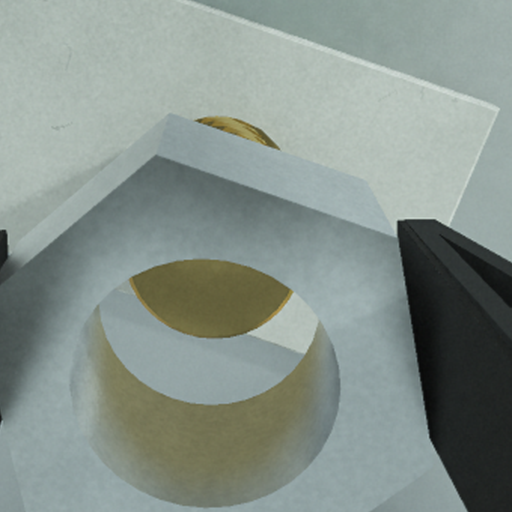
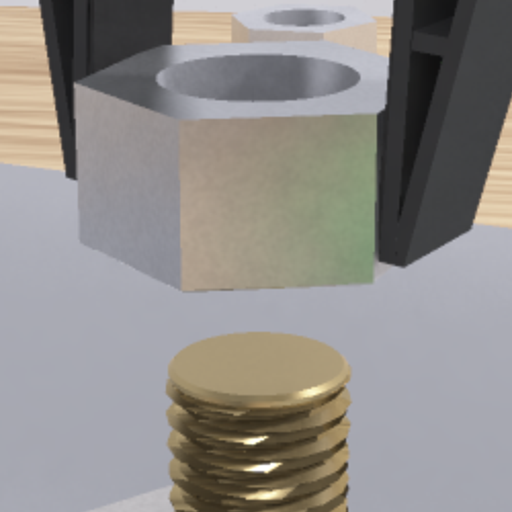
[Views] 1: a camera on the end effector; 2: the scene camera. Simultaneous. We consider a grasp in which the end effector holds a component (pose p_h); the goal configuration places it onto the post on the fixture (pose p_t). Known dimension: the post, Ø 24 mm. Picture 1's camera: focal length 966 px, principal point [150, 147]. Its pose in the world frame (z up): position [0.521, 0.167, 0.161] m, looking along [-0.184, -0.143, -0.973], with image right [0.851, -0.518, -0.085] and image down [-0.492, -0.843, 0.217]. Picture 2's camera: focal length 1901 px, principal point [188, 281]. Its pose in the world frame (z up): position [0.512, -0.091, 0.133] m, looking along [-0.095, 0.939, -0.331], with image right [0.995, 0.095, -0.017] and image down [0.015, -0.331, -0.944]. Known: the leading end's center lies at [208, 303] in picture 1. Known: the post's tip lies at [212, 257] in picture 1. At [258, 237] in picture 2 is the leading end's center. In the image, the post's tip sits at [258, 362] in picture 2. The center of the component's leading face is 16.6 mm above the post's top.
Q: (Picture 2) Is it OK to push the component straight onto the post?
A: Yes. It's lined up and straight, so guide it straight on.
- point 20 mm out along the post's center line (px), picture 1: [208, 317]
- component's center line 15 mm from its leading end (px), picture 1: [205, 361]
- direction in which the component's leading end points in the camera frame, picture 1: [0.08, -0.22, 0.97]
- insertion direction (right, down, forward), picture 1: [0.08, -0.22, 0.97]
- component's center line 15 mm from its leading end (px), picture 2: [258, 120]
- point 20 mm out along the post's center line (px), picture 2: [257, 211]
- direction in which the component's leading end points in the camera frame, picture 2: [0.01, 0.94, 0.33]
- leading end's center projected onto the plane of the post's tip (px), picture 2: [258, 361]
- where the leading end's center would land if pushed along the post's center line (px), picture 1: [211, 255]
